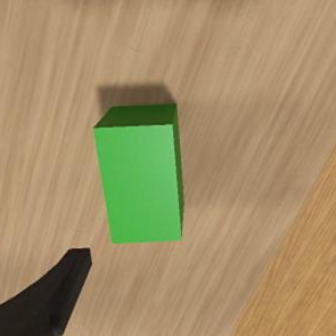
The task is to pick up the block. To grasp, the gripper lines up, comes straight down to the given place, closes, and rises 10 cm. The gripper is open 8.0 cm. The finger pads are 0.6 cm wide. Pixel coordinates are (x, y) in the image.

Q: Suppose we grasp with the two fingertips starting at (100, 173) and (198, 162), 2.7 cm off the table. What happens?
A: It's held firmly, and lifts cleanly.
